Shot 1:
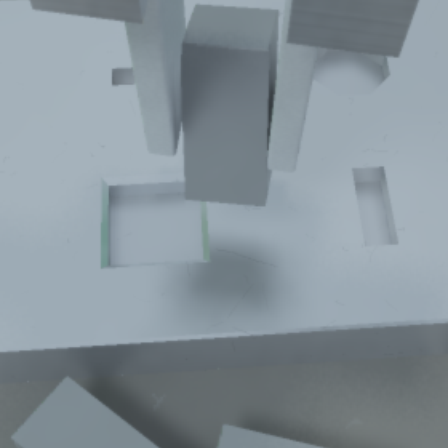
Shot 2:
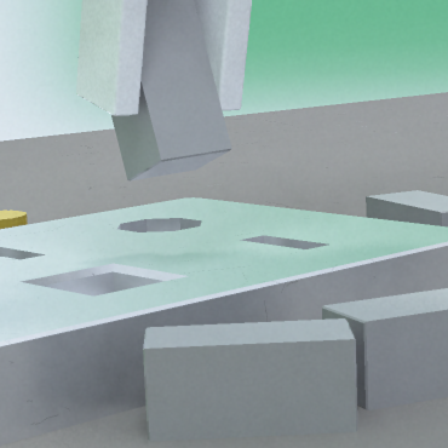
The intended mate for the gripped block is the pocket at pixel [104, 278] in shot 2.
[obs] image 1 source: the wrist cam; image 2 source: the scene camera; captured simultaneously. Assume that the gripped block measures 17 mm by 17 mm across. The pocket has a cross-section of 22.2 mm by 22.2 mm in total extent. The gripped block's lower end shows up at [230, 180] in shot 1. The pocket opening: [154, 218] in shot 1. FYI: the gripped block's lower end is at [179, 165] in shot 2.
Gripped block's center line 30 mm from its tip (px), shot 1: [230, 59]
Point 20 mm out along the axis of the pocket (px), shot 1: [147, 171]
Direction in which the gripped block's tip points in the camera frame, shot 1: [-0.01, 0.81, 0.59]
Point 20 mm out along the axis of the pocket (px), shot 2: [98, 184]
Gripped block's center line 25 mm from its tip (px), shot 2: [150, 53]
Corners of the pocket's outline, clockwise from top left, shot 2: [29, 281], [112, 265], [178, 276], [95, 294]
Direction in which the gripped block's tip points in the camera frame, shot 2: [0.25, 0.97, -0.07]
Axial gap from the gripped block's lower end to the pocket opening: 22.1 mm
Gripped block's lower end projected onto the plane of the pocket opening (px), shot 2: [184, 268]
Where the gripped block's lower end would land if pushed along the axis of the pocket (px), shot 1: [231, 231]
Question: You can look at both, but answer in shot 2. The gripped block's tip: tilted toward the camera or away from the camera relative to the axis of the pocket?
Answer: Toward
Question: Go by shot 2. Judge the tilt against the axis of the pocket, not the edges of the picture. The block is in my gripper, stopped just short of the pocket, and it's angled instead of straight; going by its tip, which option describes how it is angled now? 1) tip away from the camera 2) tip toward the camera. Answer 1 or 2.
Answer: 2
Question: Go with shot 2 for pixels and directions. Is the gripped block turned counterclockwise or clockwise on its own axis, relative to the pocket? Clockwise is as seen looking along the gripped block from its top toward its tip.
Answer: Clockwise
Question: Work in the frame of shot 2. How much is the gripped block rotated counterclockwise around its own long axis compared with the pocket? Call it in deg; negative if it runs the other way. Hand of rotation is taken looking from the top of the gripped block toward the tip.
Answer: -12
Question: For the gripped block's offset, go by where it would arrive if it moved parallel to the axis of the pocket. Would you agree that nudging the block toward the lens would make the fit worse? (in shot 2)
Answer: No
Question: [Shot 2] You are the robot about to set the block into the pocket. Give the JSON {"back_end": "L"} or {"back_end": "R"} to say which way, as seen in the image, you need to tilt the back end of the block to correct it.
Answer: {"back_end": "R"}
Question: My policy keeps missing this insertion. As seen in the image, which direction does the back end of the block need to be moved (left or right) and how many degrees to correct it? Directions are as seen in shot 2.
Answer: Right, 11 degrees
